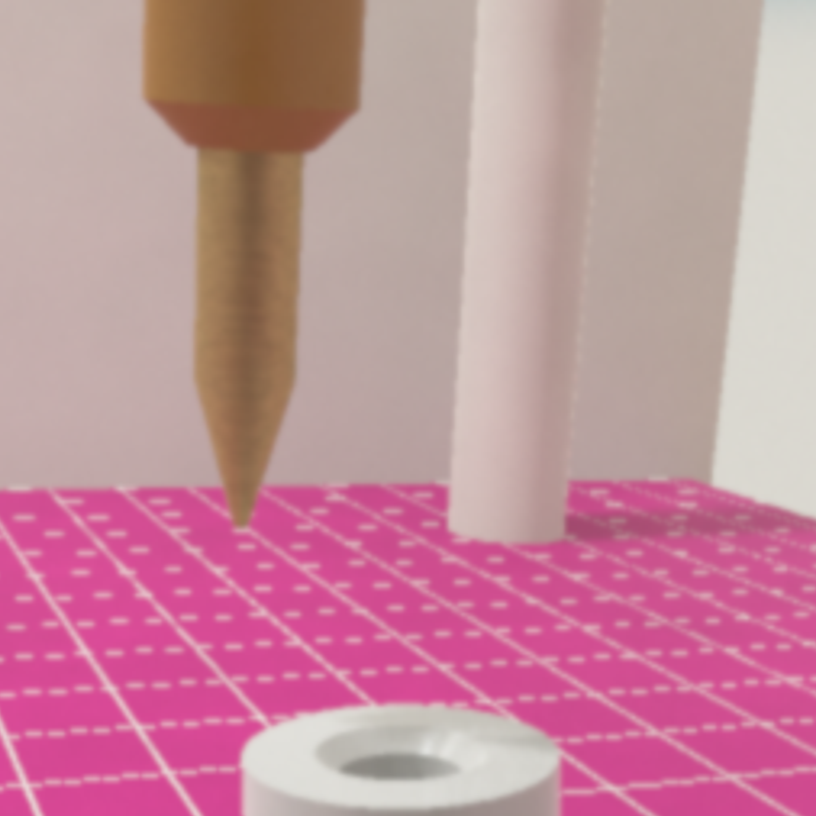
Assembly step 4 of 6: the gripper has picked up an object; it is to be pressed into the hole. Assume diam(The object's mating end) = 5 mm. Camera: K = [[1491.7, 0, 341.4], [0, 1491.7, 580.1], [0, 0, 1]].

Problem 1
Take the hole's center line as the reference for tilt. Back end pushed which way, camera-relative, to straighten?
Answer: Away from the camera.

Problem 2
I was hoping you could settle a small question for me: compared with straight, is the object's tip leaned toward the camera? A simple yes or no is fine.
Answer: No

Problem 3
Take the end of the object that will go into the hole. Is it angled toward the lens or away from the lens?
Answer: Away from the lens

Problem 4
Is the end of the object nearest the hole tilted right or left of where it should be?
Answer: left

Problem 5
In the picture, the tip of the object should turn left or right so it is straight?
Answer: right

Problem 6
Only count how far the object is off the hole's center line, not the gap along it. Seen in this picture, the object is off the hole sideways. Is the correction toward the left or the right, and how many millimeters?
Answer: Toward the right, 8 mm

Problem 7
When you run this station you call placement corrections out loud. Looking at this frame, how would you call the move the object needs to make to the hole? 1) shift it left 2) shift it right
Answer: 2

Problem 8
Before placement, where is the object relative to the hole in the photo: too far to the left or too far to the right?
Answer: It's too far to the left.

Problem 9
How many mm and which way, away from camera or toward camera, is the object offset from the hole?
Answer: 5 mm away from the camera.

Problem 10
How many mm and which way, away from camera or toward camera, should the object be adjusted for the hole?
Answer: 5 mm toward the camera.
